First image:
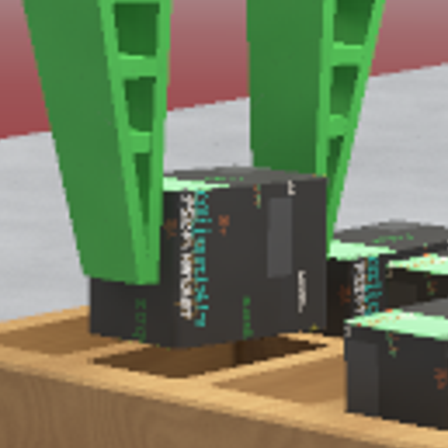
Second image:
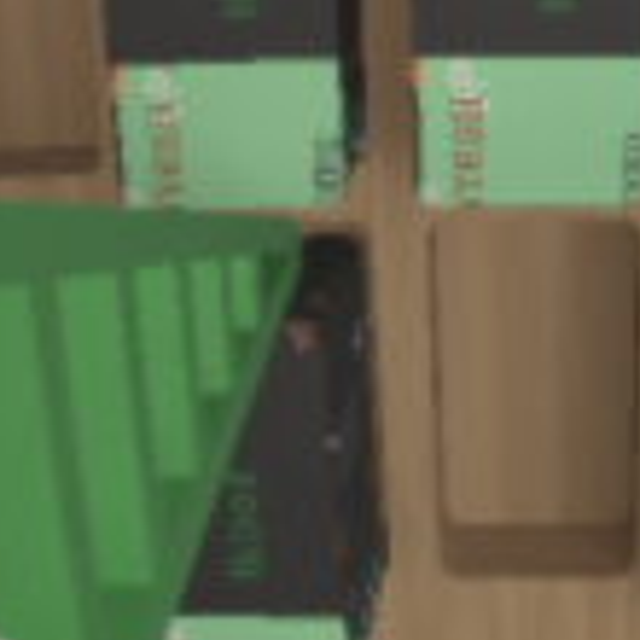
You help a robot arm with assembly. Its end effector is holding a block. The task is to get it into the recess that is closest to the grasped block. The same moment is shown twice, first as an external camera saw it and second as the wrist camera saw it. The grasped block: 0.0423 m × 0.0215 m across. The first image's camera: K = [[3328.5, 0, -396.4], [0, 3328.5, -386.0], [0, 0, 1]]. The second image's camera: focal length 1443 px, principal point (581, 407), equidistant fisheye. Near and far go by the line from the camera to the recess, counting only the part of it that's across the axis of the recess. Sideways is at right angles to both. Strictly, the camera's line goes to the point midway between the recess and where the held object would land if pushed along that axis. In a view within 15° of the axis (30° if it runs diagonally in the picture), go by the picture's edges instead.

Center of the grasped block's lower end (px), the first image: (208, 330)
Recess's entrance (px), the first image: (208, 353)
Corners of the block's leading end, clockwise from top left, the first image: (83, 333), (236, 312), (330, 328), (177, 350)
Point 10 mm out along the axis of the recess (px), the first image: (207, 297)
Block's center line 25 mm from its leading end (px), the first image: (209, 189)
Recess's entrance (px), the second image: (280, 409)
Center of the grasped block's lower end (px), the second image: (273, 426)
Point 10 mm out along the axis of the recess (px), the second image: (264, 451)
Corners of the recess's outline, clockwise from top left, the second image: (160, 223), (371, 219), (392, 578), (203, 576)
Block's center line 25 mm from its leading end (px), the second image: (225, 536)
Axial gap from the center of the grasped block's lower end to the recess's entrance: 4.0 mm
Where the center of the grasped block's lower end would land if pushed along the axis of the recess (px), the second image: (279, 409)
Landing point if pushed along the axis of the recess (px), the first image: (208, 353)
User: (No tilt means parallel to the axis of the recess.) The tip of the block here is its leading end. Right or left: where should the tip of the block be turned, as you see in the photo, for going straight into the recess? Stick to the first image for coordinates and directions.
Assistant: right
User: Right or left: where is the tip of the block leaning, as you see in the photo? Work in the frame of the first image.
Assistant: left
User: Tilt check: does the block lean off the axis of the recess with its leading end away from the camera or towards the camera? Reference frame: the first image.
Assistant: Towards
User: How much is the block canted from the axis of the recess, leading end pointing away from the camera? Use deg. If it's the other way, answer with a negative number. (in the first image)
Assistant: -2
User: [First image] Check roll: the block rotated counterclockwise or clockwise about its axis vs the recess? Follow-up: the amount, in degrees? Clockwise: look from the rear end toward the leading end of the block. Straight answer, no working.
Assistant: 0 deg
